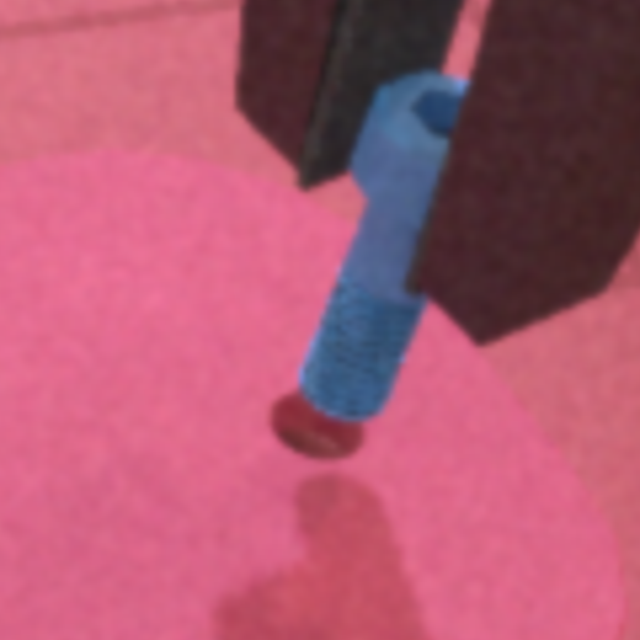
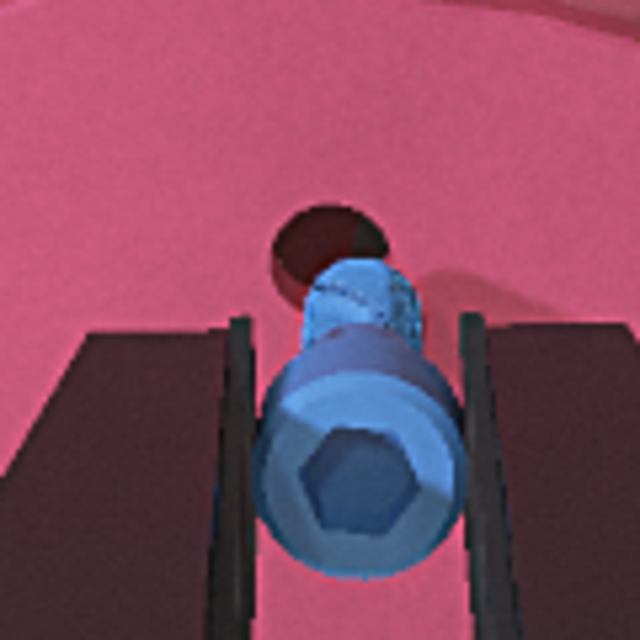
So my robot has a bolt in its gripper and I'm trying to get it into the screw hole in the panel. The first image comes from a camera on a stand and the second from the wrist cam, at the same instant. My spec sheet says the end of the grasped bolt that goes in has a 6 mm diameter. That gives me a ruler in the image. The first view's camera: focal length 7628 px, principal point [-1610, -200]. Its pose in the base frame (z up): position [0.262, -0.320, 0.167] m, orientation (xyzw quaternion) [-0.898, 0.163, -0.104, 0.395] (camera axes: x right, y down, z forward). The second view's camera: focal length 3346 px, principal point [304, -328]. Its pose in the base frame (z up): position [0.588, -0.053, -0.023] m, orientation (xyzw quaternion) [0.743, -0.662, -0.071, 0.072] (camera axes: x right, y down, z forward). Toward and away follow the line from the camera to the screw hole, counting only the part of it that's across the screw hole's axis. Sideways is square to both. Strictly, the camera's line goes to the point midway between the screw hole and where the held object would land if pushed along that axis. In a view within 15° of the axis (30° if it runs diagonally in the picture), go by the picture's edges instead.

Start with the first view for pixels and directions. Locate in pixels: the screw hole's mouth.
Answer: [317, 425]

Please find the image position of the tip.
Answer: [341, 392]

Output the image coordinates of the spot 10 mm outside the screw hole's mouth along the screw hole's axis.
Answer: [352, 317]

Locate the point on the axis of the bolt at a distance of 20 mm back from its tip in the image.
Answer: [434, 159]

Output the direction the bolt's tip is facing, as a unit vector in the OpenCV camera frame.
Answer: [-0.13, 0.77, 0.62]

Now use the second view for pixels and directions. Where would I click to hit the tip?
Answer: [363, 314]

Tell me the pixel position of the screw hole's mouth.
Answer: [330, 261]

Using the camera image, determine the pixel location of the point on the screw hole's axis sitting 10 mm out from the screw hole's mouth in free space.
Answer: [329, 339]

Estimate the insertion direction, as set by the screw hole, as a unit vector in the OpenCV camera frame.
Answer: [0.01, -0.20, 0.98]

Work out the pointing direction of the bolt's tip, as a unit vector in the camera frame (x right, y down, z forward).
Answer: [0.02, -0.11, 0.99]

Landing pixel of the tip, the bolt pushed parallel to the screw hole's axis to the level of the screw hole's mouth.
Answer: [362, 276]

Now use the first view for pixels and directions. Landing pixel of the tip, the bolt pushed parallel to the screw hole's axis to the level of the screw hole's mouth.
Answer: [323, 445]

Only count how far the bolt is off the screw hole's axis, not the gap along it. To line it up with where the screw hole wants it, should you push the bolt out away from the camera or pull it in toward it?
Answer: Push out

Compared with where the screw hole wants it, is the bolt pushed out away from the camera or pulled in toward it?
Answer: Pulled in

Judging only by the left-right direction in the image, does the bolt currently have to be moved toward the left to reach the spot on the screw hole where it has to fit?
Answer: Yes

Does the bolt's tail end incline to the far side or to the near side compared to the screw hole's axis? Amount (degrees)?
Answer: Far side, 4.6°

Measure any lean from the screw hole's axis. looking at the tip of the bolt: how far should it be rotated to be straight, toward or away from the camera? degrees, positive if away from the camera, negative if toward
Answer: +4.6°
